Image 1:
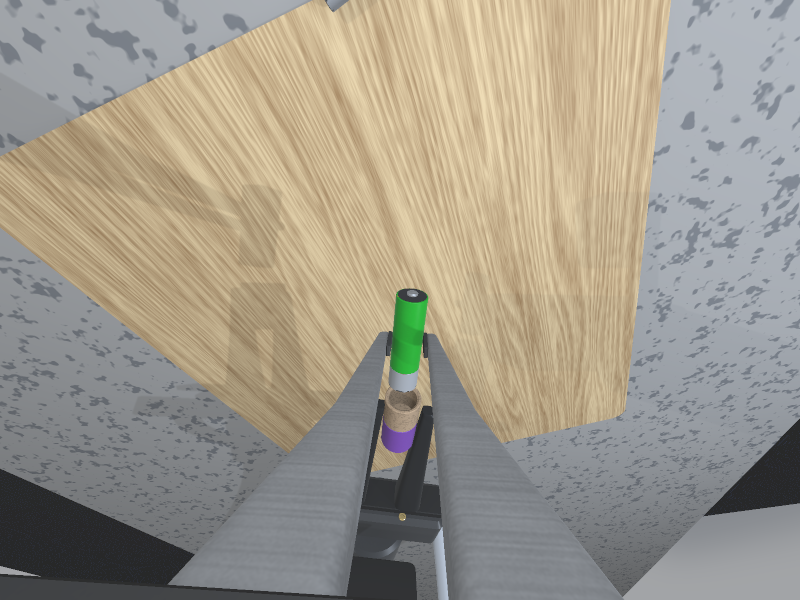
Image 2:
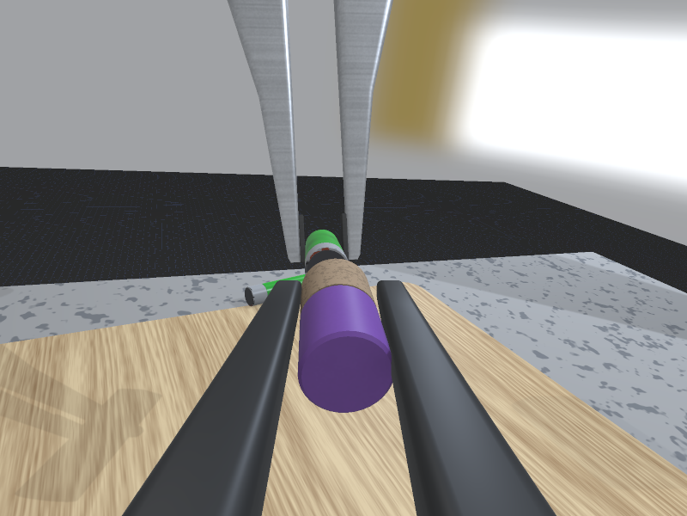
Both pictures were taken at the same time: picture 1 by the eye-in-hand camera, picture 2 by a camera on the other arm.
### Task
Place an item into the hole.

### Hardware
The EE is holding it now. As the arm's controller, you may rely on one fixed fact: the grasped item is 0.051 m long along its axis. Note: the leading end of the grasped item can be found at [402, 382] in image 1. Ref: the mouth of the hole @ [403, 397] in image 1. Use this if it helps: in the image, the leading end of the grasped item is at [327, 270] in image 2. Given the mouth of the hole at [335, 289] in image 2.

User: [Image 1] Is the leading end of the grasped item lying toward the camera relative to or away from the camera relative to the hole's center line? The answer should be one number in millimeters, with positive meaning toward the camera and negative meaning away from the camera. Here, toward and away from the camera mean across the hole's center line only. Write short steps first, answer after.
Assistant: Image 1: leading end at [402, 382], hole at [403, 397]
Image 2: leading end at [327, 270], hole at [335, 289]
Let g be the gap along the axis, d the offset away from image 1's camera, and s the offset to the right in image 1
s ≈ -1.5 mm
In image 1 it looks 6.8 mm out along the axis: 0.59 g + 0.8 d + 0.01 s = 6.8
In image 2 it looks 6.3 mm out along the axis: 0.43 g - 0.9 d - 0.04 s = 6.3
Solving: g = 12.7 mm, d = -0.9 mm
So: 0.9
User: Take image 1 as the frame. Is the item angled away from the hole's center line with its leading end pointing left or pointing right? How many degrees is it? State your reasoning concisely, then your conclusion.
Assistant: Leading end at [402, 382]
50 mm back along its center line: [412, 294]
If it were straight, that would be at [413, 306]
The difference has a component of 2.6 px left
At about 2.34 px/mm, that's 2.6 / 2.34 = 1.1 mm
Its rear end leans asin(1.1 / 50) = 1° that way, so its leading end points right
So: right, 1°
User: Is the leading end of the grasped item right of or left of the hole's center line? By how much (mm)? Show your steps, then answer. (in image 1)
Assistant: Leading end at [402, 382], hole at [403, 397]
Gap along the axis ≈ 12.6 mm
Pushed straight in, it lands at [400, 398]
Its miss has a component of 2.9 px left
Scale that way ≈ 1.91 px/mm
Offset = 2.9 / 1.91 = 1.5 mm
So: left, 1.5 mm
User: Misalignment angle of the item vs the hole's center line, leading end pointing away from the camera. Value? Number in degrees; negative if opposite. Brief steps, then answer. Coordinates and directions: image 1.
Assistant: Leading end at [402, 382]
50 mm back along its center line: [412, 294]
If it were straight, that would be at [413, 306]
The difference has a component of 12.8 px away from the camera
At about 1.45 px/mm, that's 12.8 / 1.45 = 8.8 mm
Its rear end leans asin(8.8 / 50) = 10° that way, so its leading end points toward the camera
So: -10
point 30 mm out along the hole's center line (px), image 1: [409, 358]
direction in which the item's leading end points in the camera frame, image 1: [-0.08, 0.89, 0.45]
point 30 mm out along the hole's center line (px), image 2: [330, 253]
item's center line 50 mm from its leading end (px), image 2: [322, 245]
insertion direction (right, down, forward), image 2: [0.07, 0.36, -0.93]
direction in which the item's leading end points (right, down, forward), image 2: [0.08, 0.18, -0.98]
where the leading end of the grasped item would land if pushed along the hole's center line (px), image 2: [329, 287]
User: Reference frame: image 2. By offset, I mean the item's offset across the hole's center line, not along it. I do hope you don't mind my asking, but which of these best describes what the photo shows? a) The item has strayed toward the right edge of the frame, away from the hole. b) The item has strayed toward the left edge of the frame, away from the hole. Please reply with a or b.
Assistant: b
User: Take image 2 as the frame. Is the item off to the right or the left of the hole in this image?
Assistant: The left
